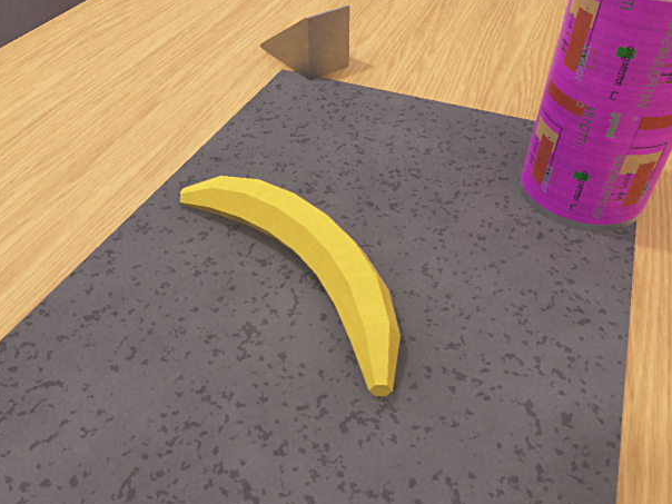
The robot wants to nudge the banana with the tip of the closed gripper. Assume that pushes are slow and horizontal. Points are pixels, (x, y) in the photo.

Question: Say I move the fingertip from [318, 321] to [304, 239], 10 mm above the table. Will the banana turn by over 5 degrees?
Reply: Yes.
